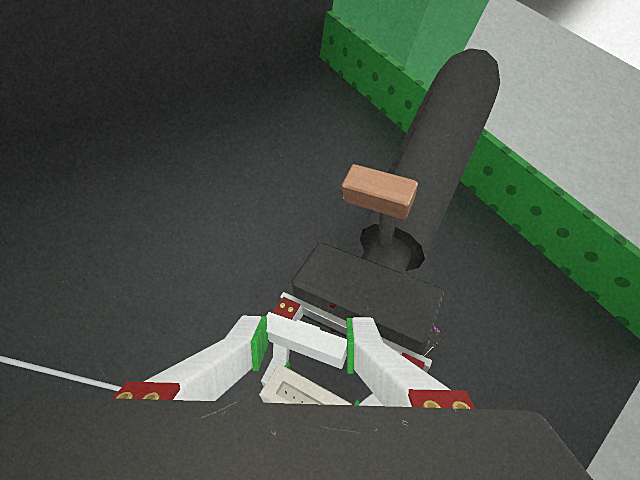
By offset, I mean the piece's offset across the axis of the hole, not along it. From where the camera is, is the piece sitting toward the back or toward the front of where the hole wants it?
back

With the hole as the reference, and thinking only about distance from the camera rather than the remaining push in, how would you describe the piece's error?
Further from the camera than the target

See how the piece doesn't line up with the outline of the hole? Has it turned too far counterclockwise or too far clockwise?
counterclockwise

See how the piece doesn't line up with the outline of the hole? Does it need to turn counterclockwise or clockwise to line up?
clockwise

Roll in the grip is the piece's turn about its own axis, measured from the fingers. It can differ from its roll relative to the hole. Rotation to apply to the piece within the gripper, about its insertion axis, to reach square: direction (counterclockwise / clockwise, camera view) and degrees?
counterclockwise, 20°

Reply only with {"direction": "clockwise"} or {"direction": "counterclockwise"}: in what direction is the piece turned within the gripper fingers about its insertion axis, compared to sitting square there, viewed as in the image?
{"direction": "clockwise"}

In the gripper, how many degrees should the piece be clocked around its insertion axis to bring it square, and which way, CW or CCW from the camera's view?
20° CCW

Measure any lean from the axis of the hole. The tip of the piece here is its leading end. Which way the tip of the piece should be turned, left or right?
It should be turned to the left.

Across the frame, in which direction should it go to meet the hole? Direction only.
left
